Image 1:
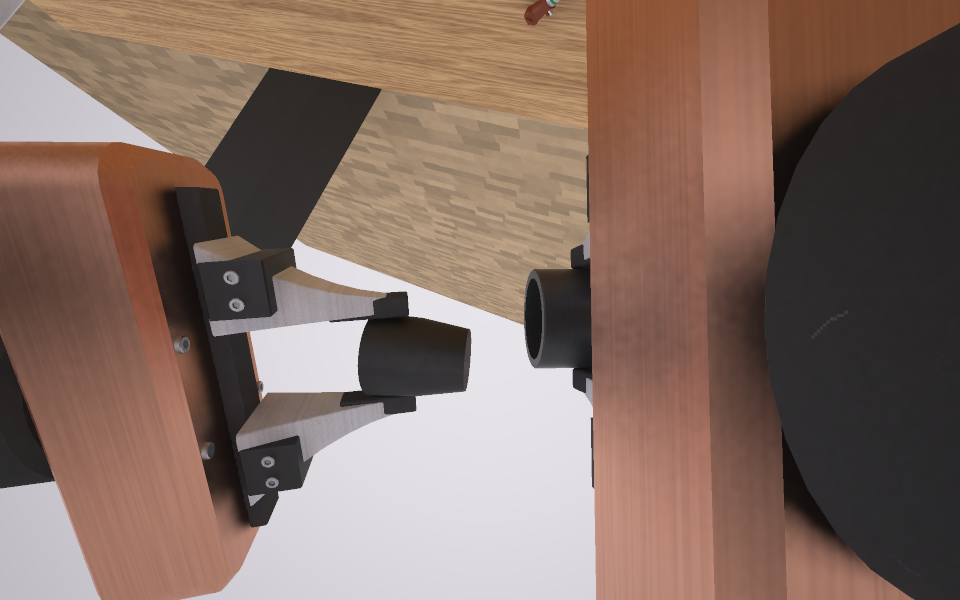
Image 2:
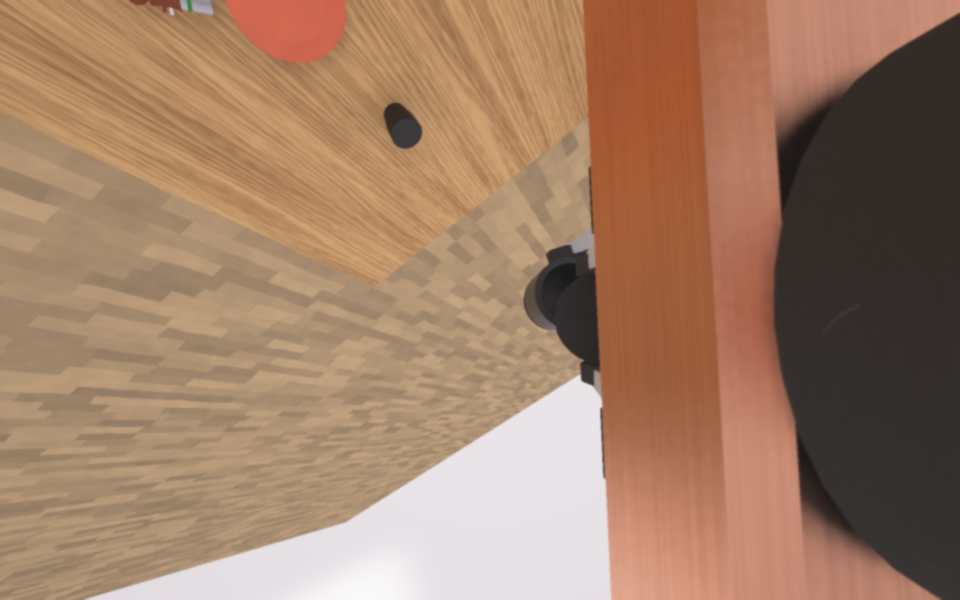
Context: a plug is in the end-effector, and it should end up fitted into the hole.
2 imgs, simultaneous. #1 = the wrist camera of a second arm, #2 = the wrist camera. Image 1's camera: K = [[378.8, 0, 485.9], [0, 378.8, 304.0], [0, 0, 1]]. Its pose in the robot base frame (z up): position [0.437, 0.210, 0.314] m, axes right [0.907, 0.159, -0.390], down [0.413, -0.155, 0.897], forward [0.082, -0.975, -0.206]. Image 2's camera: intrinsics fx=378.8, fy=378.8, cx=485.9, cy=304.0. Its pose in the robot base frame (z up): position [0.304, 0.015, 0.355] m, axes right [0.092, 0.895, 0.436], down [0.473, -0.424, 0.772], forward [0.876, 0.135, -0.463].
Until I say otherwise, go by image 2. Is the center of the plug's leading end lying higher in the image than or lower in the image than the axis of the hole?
lower

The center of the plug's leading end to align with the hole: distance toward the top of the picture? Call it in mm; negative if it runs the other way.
15.5

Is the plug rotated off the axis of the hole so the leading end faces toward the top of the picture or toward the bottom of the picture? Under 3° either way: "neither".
neither

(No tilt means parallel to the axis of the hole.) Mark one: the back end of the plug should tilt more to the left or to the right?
right

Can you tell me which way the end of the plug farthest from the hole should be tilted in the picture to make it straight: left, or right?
Right

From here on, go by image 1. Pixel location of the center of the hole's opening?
[532, 318]

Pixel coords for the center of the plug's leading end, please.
[467, 359]

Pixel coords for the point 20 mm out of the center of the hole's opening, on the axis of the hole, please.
[477, 319]

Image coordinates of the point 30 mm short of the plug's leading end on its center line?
[387, 354]

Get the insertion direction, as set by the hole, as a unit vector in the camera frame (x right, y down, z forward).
[1.00, -0.01, 0.09]

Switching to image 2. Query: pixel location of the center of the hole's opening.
[571, 292]

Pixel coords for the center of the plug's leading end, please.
[587, 323]

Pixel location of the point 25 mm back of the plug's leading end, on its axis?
[597, 319]

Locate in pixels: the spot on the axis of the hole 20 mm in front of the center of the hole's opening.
[583, 287]

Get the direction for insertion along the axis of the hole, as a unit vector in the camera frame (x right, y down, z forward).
[-0.03, 0.08, 1.00]

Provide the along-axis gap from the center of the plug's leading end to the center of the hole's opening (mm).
23.4 mm

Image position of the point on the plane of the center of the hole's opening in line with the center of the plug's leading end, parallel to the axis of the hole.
[573, 325]

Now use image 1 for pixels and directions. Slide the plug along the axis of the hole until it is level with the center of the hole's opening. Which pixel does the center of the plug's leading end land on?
[530, 358]
